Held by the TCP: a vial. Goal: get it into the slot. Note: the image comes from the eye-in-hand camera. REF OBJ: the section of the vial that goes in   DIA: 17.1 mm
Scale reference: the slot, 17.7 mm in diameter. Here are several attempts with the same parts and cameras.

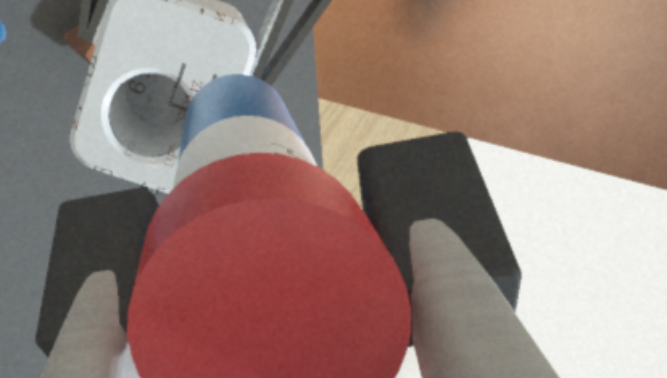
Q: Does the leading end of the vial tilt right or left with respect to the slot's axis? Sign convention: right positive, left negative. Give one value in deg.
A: 0
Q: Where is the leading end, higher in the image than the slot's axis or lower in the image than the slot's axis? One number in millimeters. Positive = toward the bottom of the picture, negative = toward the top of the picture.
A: -4
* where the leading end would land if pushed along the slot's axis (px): (232, 96)
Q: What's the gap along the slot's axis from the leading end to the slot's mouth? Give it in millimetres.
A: Hard to tell from nearly end-on: probably 14 to 29 mm. A side view would settle it.

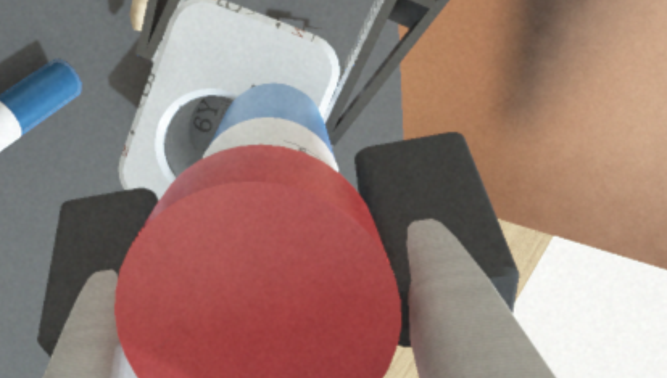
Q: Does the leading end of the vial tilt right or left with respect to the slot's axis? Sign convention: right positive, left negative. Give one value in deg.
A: -1
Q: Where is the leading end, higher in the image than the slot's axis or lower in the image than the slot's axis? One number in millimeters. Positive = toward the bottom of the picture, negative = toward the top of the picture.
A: -3
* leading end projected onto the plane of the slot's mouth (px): (273, 131)
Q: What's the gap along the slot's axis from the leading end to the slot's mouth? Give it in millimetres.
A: Hard to tell from nearly end-on: probably 0 to 7 mm. A side view would settle it.

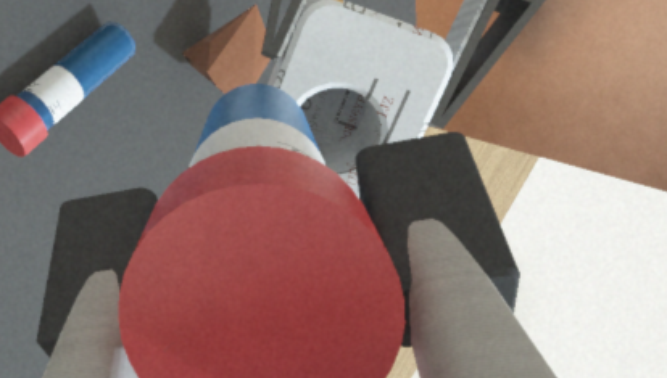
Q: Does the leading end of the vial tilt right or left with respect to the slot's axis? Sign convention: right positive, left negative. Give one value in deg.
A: -3
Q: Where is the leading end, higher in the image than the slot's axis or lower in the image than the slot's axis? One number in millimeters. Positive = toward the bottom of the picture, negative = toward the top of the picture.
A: -4
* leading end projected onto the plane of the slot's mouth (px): (260, 111)
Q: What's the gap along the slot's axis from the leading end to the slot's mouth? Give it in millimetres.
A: Hard to tell from nearly end-on: probably 11 to 26 mm. A side view would settle it.

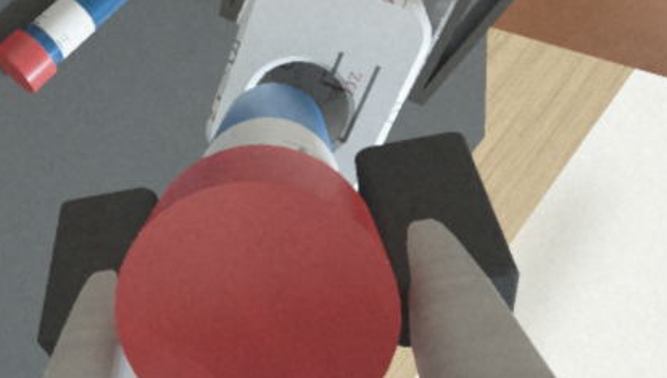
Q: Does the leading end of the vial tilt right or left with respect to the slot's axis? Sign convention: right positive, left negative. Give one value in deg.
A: -3
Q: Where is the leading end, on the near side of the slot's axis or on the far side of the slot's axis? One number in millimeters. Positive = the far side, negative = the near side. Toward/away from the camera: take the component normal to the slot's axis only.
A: 2
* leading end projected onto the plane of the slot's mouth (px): (279, 115)
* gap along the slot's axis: 9 mm

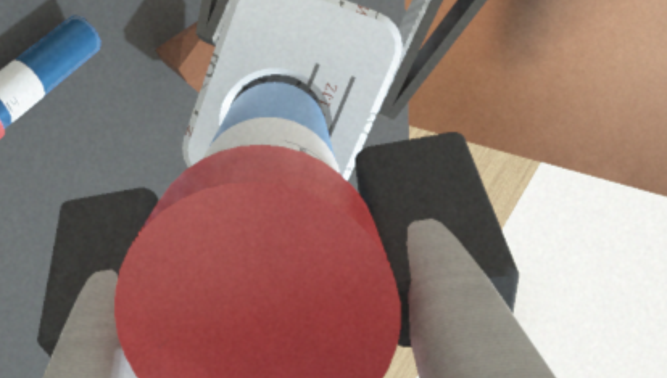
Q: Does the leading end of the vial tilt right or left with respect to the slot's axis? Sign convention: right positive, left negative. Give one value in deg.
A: 0
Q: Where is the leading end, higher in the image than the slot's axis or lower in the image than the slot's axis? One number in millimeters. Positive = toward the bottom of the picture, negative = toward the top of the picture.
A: 0
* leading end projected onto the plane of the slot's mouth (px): (275, 123)
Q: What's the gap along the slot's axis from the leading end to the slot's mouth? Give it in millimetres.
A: Hard to tell from nearly end-on: probably 0 to 12 mm. A side view would settle it.

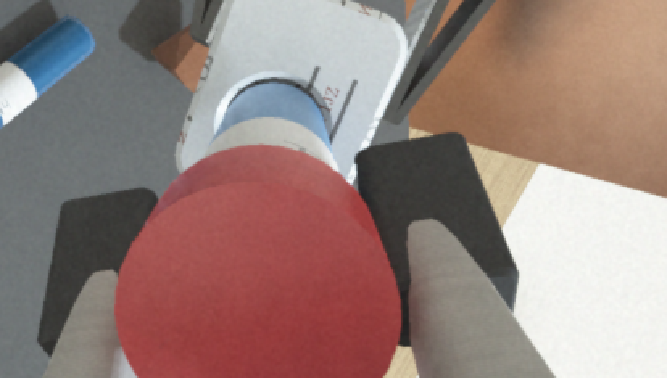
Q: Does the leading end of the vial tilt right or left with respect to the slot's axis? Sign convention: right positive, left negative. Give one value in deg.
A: 0
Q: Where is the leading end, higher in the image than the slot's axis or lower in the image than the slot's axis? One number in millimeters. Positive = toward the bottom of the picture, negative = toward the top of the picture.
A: 0
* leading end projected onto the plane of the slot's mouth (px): (273, 131)
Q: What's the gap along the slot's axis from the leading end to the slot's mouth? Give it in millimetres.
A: Hard to tell from nearly end-on: probably 0 to 6 mm. A side view would settle it.

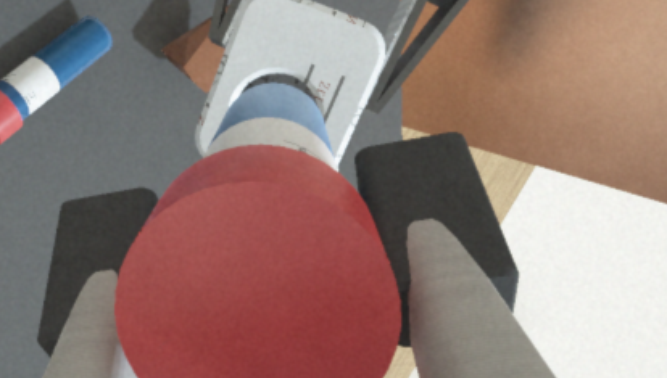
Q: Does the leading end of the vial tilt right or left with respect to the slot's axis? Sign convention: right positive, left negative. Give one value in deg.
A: 0
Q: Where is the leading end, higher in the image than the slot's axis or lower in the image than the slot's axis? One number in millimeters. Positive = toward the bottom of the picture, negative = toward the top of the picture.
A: -2
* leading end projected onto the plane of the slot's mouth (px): (275, 106)
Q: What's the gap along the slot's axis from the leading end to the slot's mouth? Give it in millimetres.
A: Hard to tell from nearly end-on: probably 17 to 33 mm. A side view would settle it.

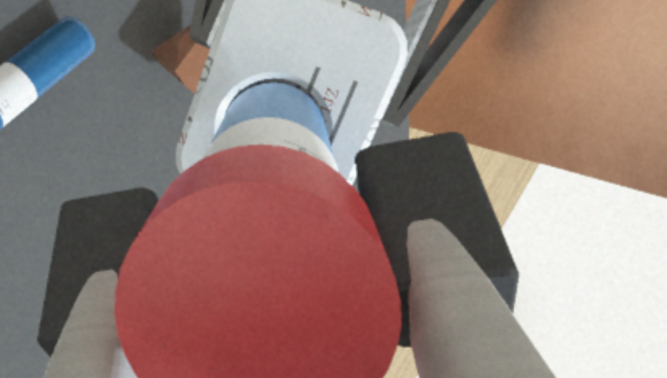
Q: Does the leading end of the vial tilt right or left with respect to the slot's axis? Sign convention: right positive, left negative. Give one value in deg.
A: 0
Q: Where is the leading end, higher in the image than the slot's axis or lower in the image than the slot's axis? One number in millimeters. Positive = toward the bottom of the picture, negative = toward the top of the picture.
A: 0
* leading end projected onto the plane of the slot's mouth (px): (273, 131)
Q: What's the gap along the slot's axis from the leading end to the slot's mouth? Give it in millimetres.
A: Hard to tell from nearly end-on: probably 0 to 6 mm. A side view would settle it.
